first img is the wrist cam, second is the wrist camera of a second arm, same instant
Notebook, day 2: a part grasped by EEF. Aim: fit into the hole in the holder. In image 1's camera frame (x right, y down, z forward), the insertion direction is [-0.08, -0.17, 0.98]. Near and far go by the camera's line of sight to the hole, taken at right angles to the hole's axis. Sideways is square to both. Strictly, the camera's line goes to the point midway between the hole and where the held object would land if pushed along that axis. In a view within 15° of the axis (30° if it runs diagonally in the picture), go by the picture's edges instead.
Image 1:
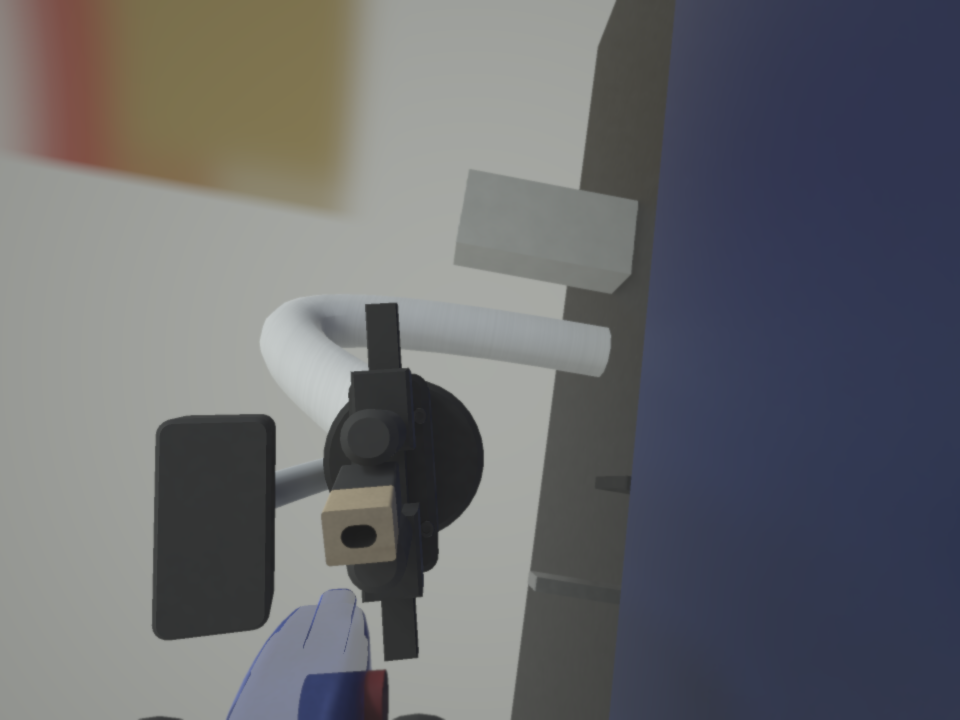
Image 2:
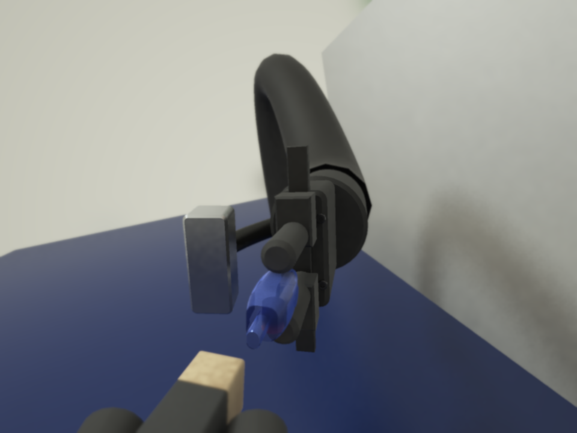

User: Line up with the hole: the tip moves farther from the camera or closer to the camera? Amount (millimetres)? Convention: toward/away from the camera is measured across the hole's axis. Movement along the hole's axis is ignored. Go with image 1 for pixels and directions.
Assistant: 3 mm closer
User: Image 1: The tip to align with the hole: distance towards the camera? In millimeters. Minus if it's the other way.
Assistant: 3
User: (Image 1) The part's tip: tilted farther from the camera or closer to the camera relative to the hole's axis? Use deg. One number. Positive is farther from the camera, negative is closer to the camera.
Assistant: 0
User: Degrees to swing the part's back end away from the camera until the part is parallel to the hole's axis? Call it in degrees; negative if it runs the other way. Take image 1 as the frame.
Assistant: 0
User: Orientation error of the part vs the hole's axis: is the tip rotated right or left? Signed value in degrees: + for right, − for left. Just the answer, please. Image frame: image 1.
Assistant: 1
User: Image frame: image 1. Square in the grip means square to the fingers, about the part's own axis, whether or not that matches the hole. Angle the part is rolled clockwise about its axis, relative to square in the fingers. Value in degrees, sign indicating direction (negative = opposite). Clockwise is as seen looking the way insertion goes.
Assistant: -5
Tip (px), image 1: x=339, y=598
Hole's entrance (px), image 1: x=358, y=536
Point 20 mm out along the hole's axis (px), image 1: x=342, y=600
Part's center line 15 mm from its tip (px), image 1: x=319, y=665
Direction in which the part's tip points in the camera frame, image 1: [-0.06, -0.17, 0.98]
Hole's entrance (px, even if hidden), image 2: x=220, y=380
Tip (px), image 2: x=252, y=340
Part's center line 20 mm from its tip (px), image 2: x=271, y=305
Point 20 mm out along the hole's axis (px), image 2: x=248, y=333
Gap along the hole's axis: 15 mm
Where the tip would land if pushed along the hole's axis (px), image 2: x=232, y=376
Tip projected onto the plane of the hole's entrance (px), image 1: x=351, y=551
